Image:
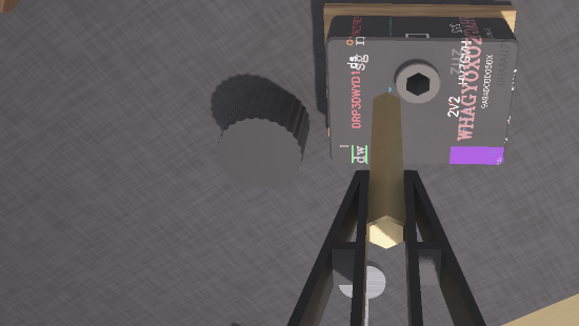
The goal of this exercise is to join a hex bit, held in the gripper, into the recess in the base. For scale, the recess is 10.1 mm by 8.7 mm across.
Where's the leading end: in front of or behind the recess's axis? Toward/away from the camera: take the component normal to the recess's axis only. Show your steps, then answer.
Leading end at (386, 104), recess at (418, 84)
Gap along the axis ≈ 35.9 mm
Pushed straight in, it lands at (386, 57)
Its miss has a component of 29.2 px toward the viewer
Scale that way ≈ 2.42 px/mm
Offset = 29.2 / 2.42 = 12.1 mm
Answer: In front

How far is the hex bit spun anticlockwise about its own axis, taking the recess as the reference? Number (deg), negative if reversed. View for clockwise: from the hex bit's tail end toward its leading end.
1
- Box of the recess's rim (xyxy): [406, 73, 429, 95]
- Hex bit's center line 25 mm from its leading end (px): (386, 149)
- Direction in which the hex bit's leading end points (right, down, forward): [0.00, -0.46, 0.89]
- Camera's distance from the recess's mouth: 20.8 cm
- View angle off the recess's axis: 27°
